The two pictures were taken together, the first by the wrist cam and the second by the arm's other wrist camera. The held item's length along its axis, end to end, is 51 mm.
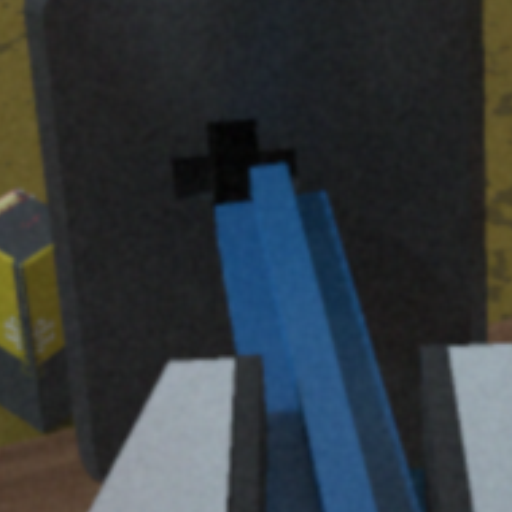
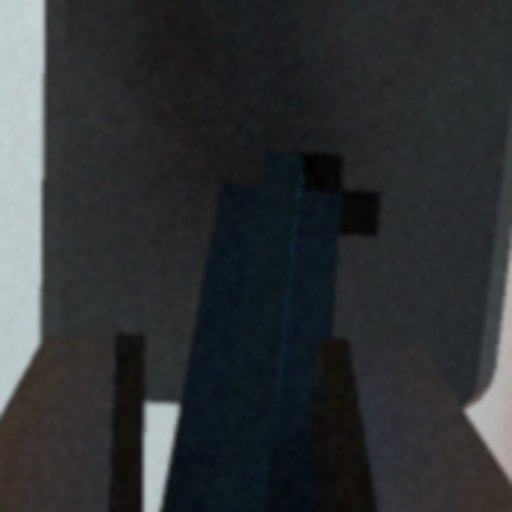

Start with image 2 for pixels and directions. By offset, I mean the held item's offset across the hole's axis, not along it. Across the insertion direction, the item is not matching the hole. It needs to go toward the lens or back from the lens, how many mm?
Back from the lens, 2.7 mm.
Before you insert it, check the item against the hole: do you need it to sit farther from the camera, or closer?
Farther
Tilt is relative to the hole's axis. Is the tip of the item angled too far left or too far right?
Too far right
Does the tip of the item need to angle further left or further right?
Further left
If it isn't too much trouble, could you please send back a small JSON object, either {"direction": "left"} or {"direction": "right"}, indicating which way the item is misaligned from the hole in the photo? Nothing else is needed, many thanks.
{"direction": "left"}
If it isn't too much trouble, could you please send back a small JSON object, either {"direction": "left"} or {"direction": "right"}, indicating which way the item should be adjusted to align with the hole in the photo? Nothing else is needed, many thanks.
{"direction": "right"}
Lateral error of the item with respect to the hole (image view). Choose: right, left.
Left
